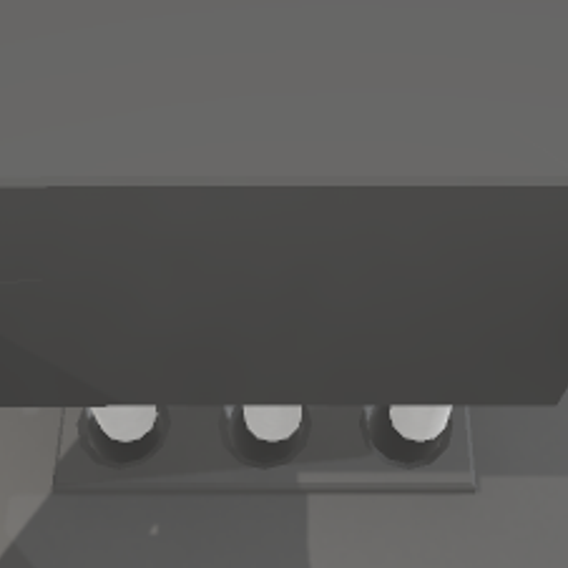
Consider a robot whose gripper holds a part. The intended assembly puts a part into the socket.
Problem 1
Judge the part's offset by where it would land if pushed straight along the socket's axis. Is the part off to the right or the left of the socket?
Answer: It's off to the right.
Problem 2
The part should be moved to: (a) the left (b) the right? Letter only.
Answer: a
